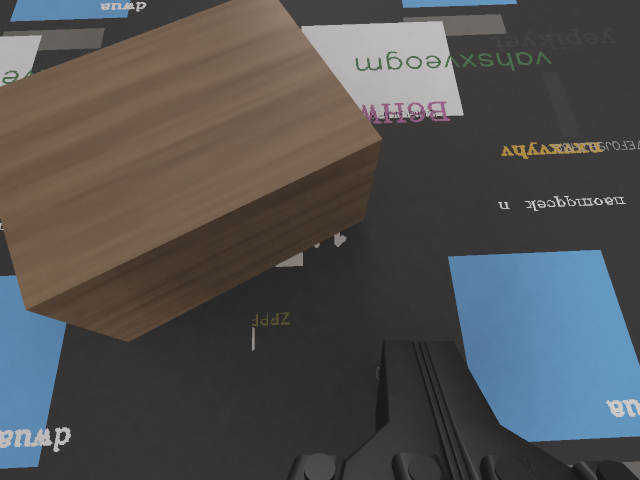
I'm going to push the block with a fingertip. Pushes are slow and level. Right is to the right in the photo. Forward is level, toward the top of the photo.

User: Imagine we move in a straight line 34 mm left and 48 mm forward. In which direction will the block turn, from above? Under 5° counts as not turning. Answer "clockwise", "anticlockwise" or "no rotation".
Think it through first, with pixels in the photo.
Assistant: The push goes from [412, 380] to [275, 199].
In the photo, it goes mostly up.
The center of mass is at [196, 168]. Projected to the push's height, it's at [205, 185].
The push's line passes right of the center of mass.
Pushing up, right of the center of mass, turns it counterclockwise.
Answer: anticlockwise

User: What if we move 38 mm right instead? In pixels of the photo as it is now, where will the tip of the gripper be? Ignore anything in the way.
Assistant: [574, 380]

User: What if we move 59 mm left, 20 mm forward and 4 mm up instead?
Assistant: [165, 290]

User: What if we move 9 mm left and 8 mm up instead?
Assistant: [379, 379]
